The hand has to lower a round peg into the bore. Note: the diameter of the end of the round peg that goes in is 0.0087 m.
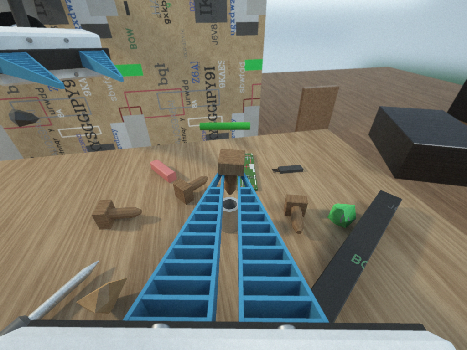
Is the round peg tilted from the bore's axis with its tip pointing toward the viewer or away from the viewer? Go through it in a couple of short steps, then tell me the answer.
Tip at (230, 192)
30 mm back along its center line: (231, 159)
If it were straight, that would be at (229, 158)
The difference has a component of 1.2 px toward the viewer
At about 0.81 px/mm, that's 1.2 / 0.81 = 1.5 mm
Its rear end leans asin(1.5 / 30) = 3° that way, so its tip points away from the viewer
Answer: Away
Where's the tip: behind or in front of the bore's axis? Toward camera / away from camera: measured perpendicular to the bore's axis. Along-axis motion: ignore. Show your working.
Tip at (230, 192), bore at (229, 204)
Gap along the axis ≈ 8.0 mm
Pushed straight in, it lands at (230, 200)
Its miss has a component of 3.2 px away from the viewer
Scale that way ≈ 0.92 px/mm
Offset = 3.2 / 0.92 = 3.5 mm
Answer: Behind
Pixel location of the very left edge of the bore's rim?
(222, 204)
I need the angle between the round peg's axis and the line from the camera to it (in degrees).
46°
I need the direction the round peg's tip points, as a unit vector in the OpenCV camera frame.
[-0.05, 0.77, 0.63]
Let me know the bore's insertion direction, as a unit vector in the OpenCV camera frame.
[0.00, 0.81, 0.59]
